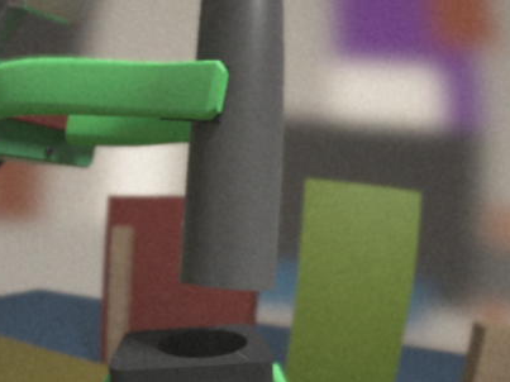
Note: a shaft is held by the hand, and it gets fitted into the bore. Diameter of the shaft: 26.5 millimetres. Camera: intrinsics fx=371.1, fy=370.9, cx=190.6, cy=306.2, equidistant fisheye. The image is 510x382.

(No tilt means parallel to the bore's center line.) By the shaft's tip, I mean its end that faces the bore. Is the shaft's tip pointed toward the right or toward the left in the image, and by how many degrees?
Toward the left, 7°

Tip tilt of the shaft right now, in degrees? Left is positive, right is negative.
+7°

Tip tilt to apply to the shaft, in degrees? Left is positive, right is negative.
-7°

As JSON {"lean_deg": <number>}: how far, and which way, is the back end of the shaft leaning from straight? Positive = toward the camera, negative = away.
{"lean_deg": -4}

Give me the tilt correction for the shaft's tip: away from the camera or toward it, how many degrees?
Away from the camera, 4°

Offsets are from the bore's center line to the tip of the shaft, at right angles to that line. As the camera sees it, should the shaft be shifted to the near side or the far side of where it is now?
the far side

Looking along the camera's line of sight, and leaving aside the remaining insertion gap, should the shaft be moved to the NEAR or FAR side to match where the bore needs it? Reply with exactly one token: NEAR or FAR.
FAR

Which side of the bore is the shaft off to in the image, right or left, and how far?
Right, 7.5 mm
